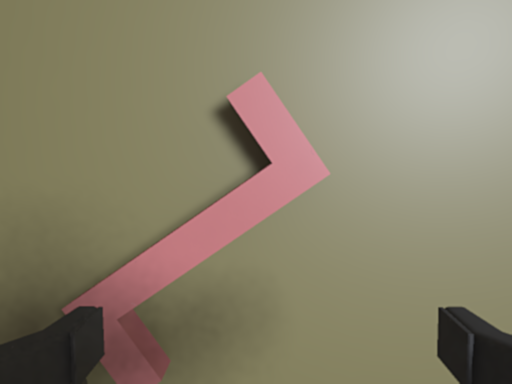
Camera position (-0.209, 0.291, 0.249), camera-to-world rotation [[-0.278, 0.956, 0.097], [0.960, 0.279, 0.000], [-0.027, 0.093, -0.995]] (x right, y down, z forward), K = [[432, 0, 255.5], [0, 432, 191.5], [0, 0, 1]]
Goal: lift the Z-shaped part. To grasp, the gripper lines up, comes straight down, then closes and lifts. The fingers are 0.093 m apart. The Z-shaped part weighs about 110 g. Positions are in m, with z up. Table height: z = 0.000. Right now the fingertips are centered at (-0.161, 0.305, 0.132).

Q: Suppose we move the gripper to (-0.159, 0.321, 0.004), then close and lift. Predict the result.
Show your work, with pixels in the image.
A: Open fingertips: (212, 249) and (374, 248)
Their height above the table: 0.004 m
Way in: a finger hits the Z-shaped part at (207, 257).
Answer: A finger hits the Z-shaped part on the way in.
